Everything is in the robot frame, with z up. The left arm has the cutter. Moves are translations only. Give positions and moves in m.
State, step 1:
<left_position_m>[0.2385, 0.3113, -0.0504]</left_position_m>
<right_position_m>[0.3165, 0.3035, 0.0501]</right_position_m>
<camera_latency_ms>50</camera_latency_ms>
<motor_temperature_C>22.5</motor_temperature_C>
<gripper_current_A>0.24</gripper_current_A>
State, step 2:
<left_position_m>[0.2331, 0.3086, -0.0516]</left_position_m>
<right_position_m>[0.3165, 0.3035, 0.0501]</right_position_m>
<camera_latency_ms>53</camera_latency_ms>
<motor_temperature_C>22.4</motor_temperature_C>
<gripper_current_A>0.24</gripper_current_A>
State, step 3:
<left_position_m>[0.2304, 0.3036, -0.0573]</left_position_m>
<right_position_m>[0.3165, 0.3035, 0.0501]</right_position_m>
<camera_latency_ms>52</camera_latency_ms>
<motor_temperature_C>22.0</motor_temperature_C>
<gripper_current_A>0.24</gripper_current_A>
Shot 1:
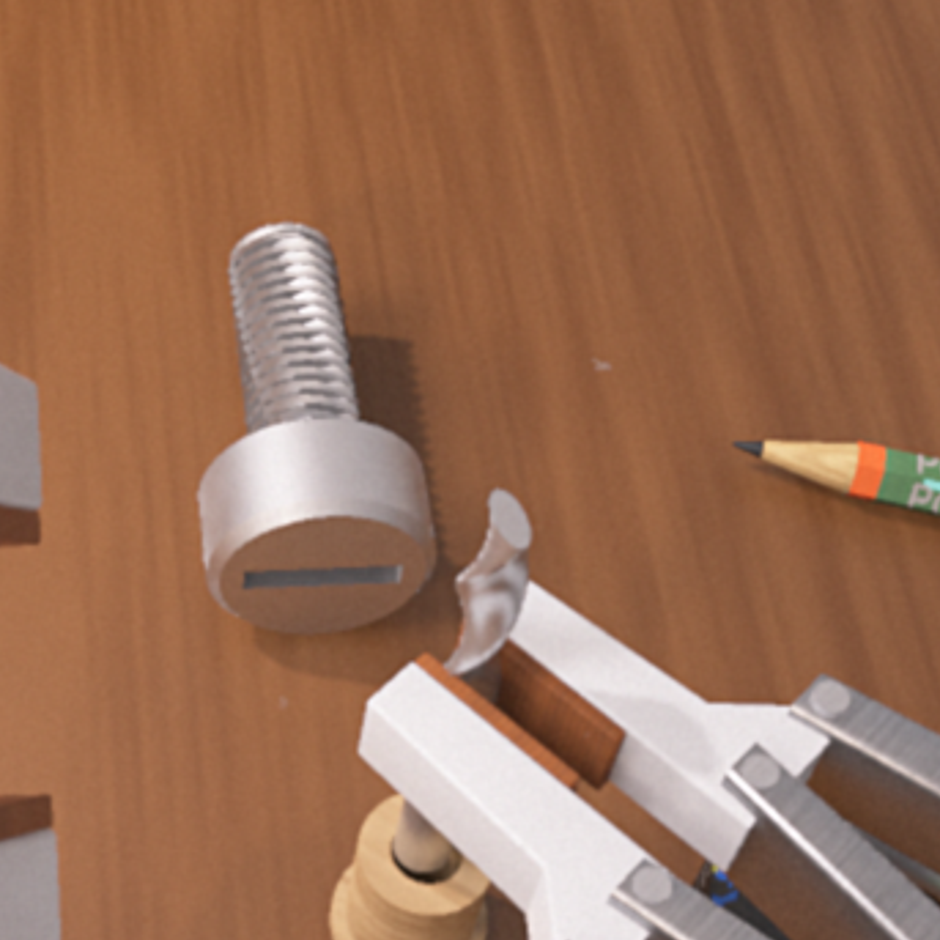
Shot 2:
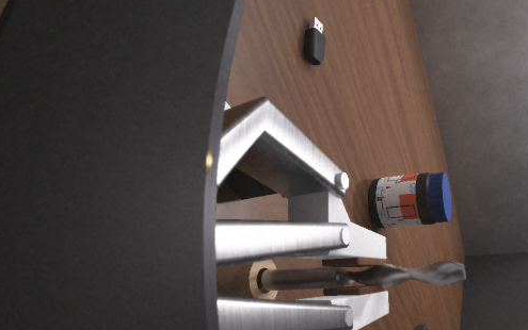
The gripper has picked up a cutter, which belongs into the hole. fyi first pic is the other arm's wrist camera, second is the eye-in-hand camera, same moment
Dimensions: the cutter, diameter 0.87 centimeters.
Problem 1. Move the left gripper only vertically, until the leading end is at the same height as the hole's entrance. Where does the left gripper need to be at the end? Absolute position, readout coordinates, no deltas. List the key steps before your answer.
Now at [0.2304, 0.3036, -0.0573]
Move by [0.0000, 0.0000, -0.0001]
x: 0.2304 + 0.0000 = 0.2304
y: 0.3036 + 0.0000 = 0.3036
z: -0.0573 - 0.0001 = -0.0574
So: [0.2304, 0.3036, -0.0574]

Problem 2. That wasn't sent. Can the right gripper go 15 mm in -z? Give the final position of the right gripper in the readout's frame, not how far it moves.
[0.3165, 0.3035, 0.0351]

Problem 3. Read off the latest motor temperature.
22.0 C
